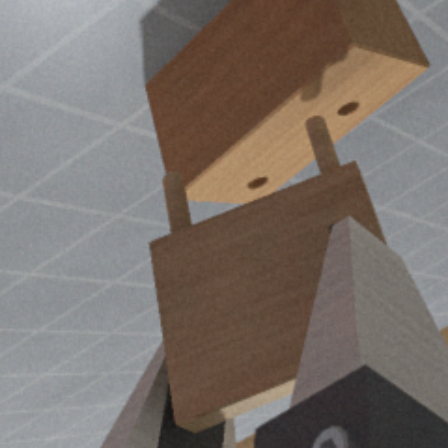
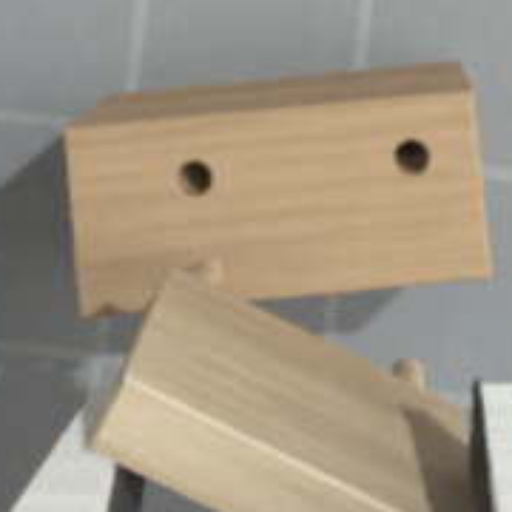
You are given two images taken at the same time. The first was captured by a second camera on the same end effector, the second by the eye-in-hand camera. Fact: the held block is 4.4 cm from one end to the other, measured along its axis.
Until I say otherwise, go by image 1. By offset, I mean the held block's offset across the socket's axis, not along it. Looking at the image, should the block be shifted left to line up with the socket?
No
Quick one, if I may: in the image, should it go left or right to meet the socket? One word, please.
right
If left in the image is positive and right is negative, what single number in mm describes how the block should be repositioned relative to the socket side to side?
-11.8 mm
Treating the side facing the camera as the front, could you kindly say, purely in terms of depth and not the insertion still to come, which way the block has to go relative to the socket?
Toward the back
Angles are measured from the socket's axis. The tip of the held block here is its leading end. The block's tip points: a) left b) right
b
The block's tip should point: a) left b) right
a
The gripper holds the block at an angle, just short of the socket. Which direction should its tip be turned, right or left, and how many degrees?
Left, 3 degrees
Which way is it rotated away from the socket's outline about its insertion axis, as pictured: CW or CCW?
CW
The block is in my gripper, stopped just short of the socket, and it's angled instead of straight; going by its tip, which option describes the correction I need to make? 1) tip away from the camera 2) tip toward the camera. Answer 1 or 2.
2
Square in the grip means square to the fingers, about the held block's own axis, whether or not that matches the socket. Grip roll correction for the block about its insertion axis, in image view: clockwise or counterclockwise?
counterclockwise
